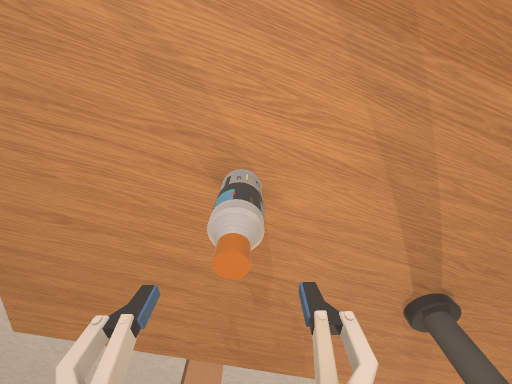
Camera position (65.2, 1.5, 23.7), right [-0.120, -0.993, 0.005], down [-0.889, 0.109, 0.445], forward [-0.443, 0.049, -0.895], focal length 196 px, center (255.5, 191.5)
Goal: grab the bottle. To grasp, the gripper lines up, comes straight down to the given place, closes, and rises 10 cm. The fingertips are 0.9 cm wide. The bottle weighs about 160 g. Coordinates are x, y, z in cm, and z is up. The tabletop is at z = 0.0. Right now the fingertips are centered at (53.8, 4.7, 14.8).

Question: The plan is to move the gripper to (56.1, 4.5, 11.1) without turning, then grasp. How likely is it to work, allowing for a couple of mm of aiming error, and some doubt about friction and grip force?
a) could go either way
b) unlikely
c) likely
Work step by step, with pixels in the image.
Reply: Open fingertips: (172, 228) and (291, 226)
Their height above the table: 11.1 cm
Way in: clear.
The fingers overlap it by 2.3 cm from their tips.
They meet a corner or a slope.
That's too steep for friction to hold.
Answer: b

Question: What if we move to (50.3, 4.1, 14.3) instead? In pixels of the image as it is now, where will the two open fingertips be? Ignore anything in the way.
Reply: (184, 314) and (306, 312)

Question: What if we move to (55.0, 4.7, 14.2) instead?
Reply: (156, 270) and (296, 268)
